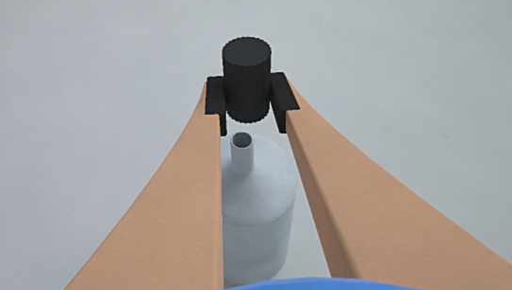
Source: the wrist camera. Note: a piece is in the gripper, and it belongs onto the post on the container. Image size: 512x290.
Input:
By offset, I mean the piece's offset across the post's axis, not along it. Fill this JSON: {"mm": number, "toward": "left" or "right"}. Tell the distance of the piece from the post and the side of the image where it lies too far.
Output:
{"mm": 3, "toward": "right"}
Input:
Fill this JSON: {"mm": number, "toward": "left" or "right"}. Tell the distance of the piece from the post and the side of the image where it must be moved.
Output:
{"mm": 3, "toward": "left"}
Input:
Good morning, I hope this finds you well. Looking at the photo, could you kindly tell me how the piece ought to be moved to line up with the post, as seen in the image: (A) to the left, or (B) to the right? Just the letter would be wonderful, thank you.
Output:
A
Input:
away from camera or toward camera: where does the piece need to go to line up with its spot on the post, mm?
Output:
away from camera, 4 mm
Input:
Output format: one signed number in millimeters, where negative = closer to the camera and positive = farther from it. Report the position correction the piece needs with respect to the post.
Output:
4
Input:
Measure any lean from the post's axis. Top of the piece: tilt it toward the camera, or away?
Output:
Toward
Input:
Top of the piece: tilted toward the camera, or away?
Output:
Away
